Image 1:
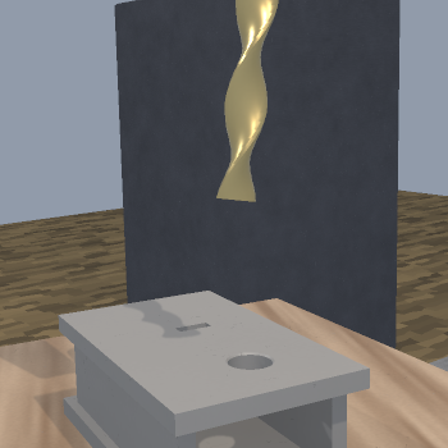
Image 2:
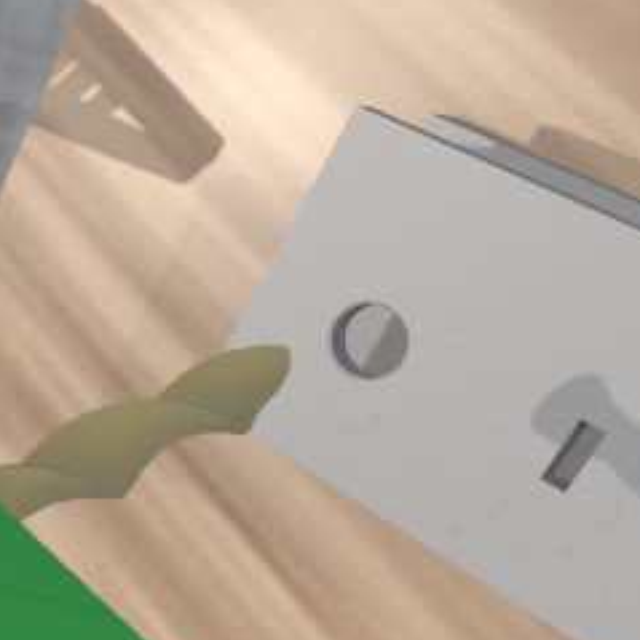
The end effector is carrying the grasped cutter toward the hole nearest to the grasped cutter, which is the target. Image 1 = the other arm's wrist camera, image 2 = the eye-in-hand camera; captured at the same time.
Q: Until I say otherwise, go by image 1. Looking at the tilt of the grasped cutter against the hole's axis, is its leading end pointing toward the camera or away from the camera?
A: Toward
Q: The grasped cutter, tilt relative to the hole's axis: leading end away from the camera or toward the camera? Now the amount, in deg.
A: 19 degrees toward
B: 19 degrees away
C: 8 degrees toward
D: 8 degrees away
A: C
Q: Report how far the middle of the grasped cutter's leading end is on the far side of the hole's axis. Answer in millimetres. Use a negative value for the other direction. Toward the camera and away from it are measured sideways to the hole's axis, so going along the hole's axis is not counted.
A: +2.9
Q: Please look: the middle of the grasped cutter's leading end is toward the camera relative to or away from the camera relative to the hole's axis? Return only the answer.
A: Away
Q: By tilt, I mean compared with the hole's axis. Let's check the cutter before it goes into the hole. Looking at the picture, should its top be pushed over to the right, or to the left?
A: Left
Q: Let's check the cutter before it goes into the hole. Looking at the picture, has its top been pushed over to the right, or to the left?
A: Right
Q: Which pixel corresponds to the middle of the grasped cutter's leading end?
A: (236, 199)
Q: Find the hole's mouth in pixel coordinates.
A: (250, 360)
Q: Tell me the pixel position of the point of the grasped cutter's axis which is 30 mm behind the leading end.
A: (254, 23)
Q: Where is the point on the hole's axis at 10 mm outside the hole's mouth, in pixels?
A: (249, 304)
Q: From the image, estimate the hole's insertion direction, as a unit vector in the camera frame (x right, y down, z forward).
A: [0.03, 0.99, 0.16]
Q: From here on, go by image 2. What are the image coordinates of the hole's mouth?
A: (367, 341)
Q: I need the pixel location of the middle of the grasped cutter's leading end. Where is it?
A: (265, 377)
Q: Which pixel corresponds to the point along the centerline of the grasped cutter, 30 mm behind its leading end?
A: (61, 475)
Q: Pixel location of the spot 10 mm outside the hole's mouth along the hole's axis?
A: (322, 347)
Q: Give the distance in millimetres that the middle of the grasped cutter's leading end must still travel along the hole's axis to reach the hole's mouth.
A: 27.6 mm
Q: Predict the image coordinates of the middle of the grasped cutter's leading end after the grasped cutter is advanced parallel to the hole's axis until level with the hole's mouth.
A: (397, 356)
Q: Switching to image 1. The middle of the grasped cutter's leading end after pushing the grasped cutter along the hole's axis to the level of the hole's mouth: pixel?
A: (239, 355)
